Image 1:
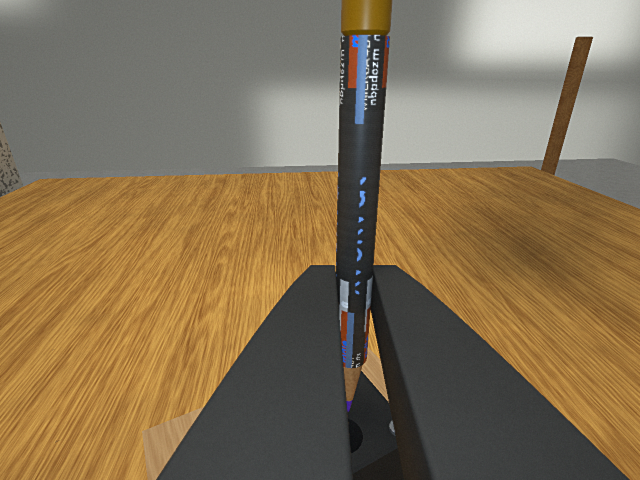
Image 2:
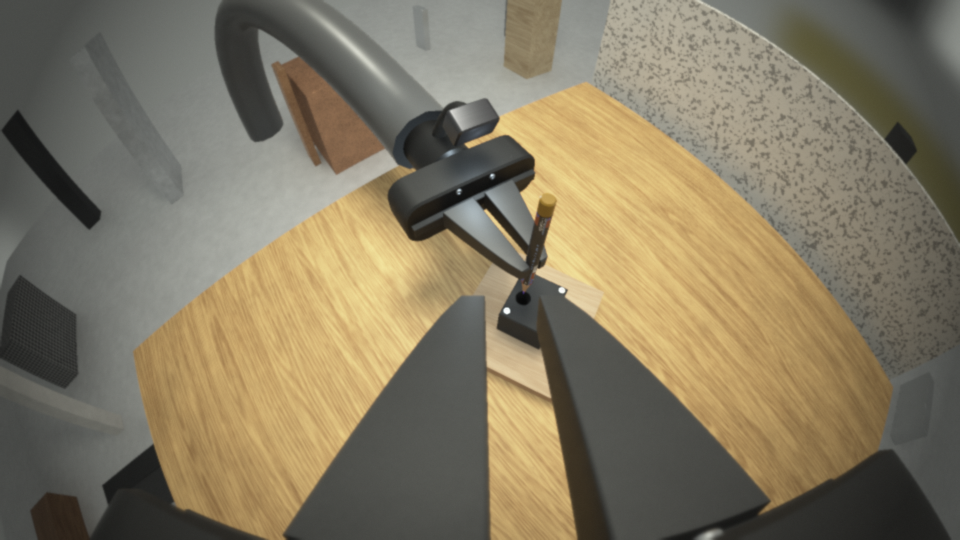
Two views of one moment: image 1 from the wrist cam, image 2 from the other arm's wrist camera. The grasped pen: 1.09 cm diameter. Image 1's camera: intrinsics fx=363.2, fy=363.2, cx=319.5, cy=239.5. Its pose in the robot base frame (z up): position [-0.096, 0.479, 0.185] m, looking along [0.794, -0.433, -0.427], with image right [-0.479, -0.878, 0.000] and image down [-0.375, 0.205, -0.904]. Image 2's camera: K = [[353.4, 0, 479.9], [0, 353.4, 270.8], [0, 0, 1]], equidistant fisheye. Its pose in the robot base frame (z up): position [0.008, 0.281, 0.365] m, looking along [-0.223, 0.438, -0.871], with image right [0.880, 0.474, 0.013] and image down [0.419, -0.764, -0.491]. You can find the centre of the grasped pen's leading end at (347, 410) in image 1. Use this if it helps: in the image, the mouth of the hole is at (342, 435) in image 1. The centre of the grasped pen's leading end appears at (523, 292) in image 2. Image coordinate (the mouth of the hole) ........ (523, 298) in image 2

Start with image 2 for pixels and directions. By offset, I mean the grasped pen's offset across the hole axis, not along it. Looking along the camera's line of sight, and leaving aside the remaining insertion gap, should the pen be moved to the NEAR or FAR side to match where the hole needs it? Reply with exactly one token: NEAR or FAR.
FAR

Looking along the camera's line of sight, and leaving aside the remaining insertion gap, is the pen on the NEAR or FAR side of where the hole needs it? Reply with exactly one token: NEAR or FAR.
NEAR

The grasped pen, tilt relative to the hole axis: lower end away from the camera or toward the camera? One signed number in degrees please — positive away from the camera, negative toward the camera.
0

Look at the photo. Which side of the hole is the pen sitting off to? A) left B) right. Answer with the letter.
A

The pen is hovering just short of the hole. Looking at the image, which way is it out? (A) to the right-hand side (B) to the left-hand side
B

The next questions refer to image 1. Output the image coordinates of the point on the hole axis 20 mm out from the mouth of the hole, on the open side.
(343, 397)

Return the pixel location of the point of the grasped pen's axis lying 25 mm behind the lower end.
(350, 356)

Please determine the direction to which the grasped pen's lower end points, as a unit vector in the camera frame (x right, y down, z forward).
[0.00, 0.90, 0.43]

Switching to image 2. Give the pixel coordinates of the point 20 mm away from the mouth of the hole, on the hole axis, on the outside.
(525, 288)

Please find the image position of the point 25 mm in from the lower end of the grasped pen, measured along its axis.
(527, 280)

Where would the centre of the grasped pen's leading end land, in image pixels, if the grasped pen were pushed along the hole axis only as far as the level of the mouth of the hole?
(521, 299)

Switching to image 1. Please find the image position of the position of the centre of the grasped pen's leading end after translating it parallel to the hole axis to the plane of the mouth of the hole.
(346, 435)

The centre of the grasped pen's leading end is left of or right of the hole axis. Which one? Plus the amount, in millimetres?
Right, 1.6 mm
